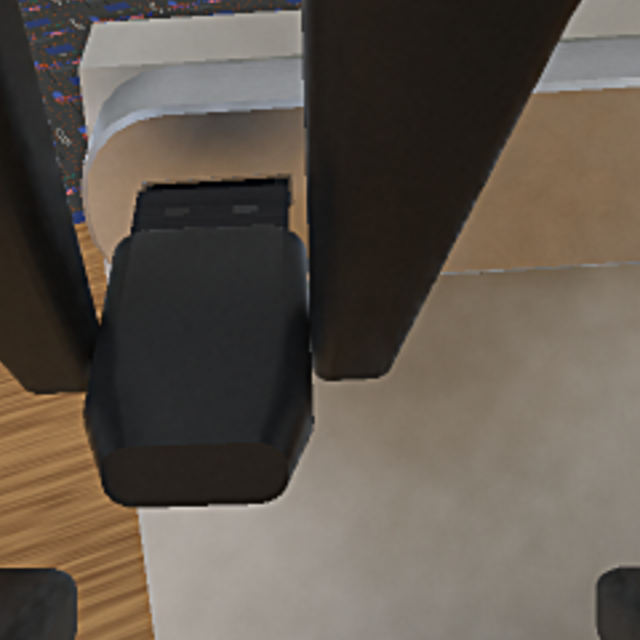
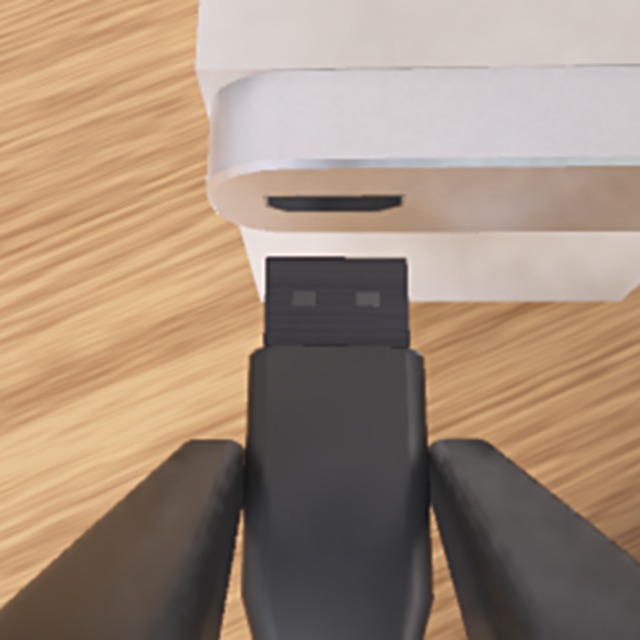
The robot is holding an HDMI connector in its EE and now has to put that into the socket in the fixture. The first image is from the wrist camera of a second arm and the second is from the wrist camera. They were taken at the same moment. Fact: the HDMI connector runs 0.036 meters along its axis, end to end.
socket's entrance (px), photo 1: (218, 202)
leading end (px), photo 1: (214, 207)
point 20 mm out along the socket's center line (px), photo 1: (211, 312)
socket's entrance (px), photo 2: (334, 203)
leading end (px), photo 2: (335, 261)
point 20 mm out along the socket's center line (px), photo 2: (336, 395)
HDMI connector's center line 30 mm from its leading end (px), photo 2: (336, 595)
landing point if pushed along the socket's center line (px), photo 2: (335, 191)
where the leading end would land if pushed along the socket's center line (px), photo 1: (217, 170)
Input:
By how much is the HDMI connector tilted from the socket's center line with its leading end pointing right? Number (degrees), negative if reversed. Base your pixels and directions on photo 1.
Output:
0
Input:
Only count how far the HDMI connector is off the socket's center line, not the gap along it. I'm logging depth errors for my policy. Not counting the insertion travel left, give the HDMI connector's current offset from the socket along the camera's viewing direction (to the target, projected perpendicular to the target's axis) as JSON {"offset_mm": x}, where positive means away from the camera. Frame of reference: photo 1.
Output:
{"offset_mm": -4}
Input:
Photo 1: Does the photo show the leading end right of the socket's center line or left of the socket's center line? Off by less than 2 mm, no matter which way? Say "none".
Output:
none
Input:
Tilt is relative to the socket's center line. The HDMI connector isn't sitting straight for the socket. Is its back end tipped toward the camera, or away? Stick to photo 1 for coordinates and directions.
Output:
Away
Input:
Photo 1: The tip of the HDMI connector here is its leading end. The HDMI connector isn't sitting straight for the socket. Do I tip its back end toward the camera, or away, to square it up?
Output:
Toward
